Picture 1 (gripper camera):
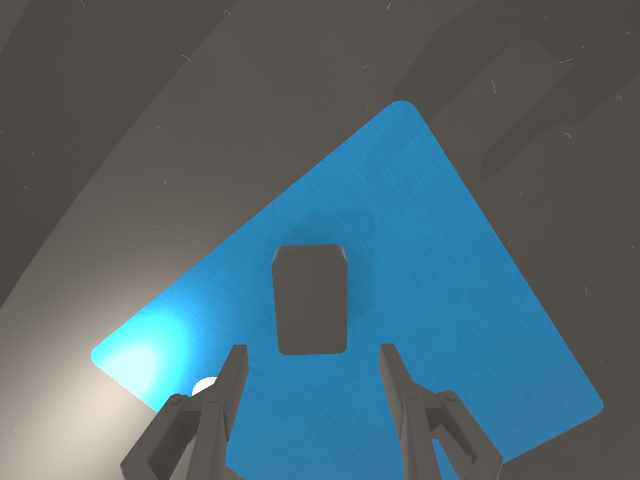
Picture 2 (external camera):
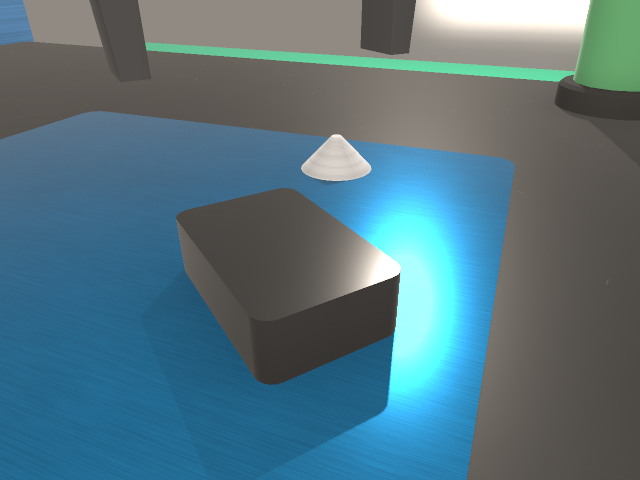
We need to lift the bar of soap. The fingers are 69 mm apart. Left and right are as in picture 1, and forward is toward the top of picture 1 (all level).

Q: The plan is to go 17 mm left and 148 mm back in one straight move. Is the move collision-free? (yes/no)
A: yes
